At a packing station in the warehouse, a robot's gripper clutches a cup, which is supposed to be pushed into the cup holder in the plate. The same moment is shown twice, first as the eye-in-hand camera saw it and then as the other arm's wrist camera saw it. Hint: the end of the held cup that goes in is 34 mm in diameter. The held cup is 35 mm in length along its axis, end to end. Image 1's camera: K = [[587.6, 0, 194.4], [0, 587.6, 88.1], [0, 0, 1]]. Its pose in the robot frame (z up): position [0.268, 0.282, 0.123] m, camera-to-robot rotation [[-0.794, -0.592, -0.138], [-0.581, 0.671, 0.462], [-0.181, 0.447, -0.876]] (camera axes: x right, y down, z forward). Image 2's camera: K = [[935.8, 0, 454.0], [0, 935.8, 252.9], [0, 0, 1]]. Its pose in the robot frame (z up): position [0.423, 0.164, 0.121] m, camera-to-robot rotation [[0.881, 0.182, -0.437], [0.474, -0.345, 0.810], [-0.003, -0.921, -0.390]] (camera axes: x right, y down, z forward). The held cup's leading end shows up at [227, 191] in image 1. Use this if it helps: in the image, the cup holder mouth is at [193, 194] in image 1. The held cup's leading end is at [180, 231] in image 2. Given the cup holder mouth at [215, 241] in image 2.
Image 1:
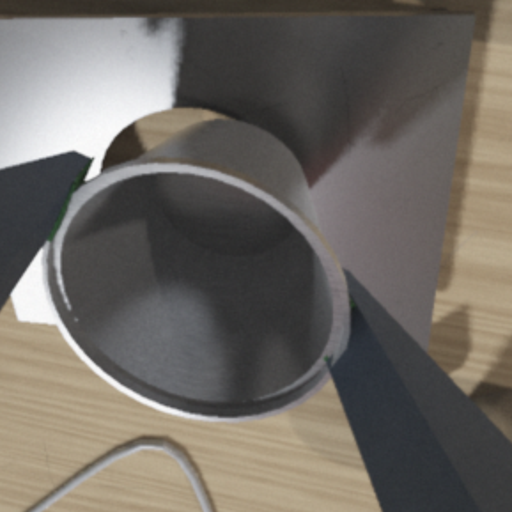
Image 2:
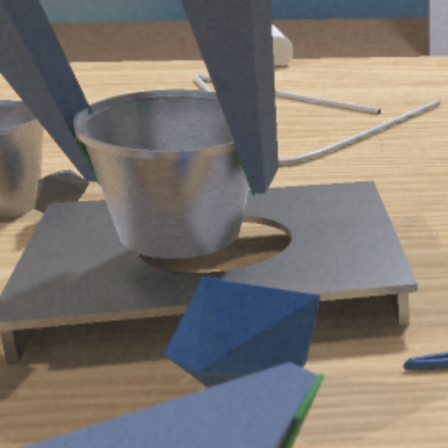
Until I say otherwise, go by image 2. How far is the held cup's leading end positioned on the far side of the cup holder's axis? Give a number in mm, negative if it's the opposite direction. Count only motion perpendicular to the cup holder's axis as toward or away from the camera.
-5.6

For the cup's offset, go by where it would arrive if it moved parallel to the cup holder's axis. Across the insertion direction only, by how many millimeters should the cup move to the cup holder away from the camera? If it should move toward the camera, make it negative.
+5.6 mm

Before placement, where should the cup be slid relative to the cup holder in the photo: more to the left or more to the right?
It should be slid more to the right.

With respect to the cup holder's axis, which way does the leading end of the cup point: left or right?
left

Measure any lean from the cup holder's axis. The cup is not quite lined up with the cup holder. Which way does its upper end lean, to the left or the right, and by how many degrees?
To the right, 2.9°

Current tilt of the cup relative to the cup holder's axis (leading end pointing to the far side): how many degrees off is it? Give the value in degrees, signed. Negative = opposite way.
5.2
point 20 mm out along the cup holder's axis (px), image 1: [175, 254]
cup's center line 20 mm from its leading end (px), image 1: [207, 247]
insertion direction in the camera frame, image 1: [0.18, -0.45, 0.88]
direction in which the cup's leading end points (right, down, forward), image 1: [0.24, -0.37, 0.90]
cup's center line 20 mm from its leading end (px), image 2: [176, 168]
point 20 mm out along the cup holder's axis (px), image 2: [209, 178]
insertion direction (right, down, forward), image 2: [0.00, 0.92, 0.39]
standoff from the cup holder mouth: 6.5 mm
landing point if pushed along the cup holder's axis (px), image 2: [183, 252]
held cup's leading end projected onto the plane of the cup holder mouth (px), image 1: [231, 173]

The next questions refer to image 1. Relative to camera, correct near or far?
Far

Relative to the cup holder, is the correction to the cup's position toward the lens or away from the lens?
Away from the lens
